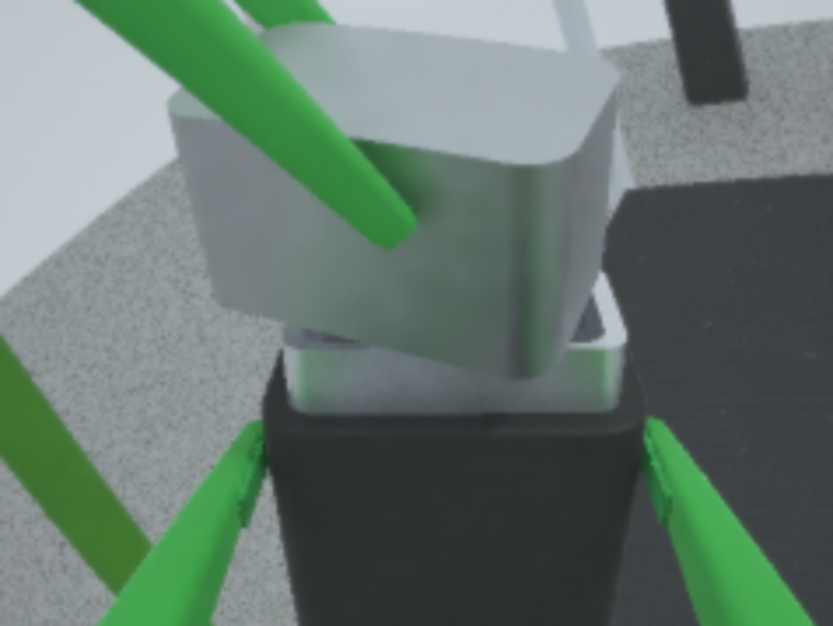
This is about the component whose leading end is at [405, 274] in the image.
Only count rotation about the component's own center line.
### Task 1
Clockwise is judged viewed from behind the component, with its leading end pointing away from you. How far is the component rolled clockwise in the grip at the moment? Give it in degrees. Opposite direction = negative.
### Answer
+22

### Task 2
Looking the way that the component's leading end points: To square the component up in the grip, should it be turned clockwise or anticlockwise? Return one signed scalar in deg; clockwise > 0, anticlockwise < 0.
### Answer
-22

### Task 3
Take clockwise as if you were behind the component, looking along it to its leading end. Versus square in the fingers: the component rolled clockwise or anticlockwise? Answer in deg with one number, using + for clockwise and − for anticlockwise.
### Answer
+22

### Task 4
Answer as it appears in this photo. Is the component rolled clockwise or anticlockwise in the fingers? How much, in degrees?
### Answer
Clockwise, 22°
